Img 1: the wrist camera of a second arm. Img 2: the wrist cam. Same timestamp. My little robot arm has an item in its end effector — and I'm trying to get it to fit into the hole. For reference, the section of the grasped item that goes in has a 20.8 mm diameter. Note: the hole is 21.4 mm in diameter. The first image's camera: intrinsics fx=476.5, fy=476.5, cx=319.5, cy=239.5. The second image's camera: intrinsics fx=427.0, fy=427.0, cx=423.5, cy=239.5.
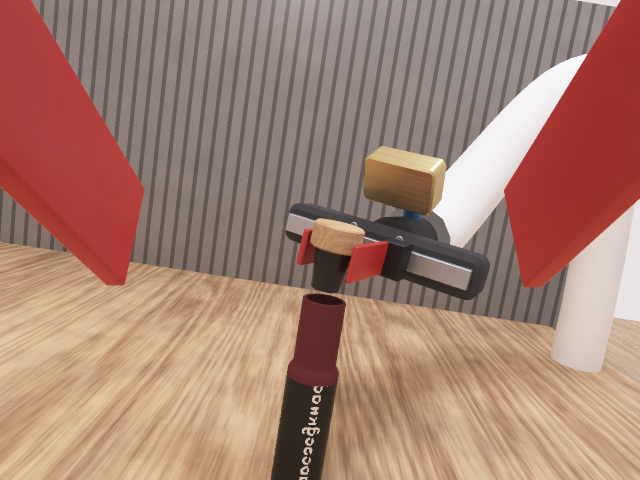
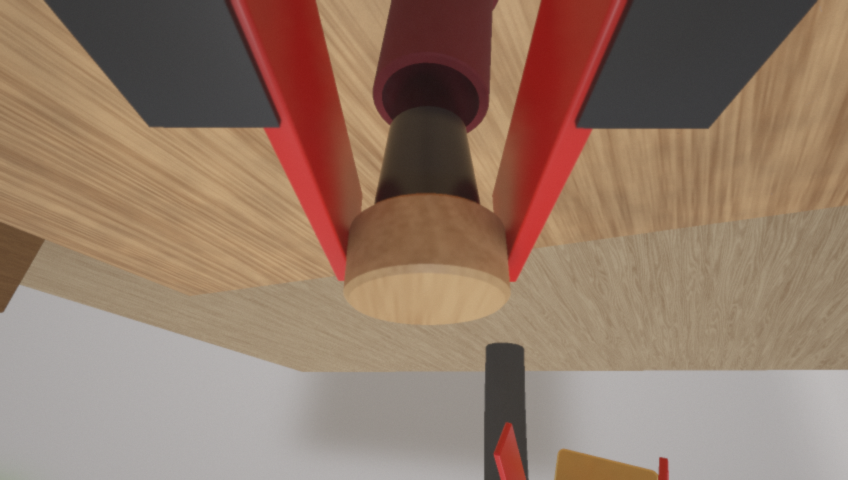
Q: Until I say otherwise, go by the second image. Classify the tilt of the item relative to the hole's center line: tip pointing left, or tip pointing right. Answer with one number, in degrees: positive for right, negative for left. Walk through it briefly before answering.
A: Tip at [427, 134]
30 mm back along its center line: [427, 261]
If it were straight, that would be at [412, 260]
The difference has a component of 14.7 px right
At about 5.45 px/mm, that's 14.7 / 5.45 = 2.7 mm
Its tail end leans asin(2.7 / 30) = 5° that way, so its tip points left
Final answer: -5
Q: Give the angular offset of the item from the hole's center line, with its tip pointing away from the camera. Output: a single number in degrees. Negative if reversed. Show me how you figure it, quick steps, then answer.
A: Tip at [427, 134]
30 mm back along its center line: [427, 261]
If it were straight, that would be at [412, 260]
The difference has a component of 0.1 px toward the camera
At about 2.27 px/mm, that's 0.1 / 2.27 = 0.0 mm
Its tail end leans asin(0.0 / 30) = 0° that way
Final answer: 0
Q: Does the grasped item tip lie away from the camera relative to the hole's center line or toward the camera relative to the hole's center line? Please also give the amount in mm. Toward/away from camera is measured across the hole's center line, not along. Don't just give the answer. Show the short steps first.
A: The second image: tip at [427, 134], hole at [430, 103]
The first image: tip at [325, 288], hole at [324, 299]
Let g be the gap along the axis, d the offset away from the second image's camera, and s the offset to the right in the second image
s ≈ 0.2 mm
In the second image it looks 6.5 mm out along the axis: 0.71 g + 0.71 d = 6.5
In the first image it looks 6.4 mm out along the axis: 0.97 g - 0.22 d - 0.13 s = 6.4
Solving: g = 7.1 mm, d = 2.1 mm
Final answer: away, 2.1 mm
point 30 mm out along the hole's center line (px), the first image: [332, 249]
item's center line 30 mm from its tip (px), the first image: [337, 238]
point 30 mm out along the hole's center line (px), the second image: [415, 221]
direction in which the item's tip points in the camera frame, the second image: [0.01, -0.89, 0.46]
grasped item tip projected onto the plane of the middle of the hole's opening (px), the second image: [430, 110]
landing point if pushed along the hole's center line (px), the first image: [323, 300]
